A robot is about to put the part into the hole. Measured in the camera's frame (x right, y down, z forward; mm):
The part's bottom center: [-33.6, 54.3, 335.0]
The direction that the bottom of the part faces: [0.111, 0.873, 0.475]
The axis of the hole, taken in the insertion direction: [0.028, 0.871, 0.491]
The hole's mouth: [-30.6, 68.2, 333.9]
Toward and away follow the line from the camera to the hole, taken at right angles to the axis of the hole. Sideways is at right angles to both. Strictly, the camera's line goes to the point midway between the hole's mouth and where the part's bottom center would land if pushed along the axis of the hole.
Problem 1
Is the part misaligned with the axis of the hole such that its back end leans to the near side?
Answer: No
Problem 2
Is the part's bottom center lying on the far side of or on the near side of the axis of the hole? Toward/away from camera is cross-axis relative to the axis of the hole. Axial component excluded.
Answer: Far side
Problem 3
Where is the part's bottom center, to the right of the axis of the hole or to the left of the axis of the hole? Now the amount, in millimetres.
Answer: Left, 1.5 mm
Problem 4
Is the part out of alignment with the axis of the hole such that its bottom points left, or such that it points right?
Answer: Right
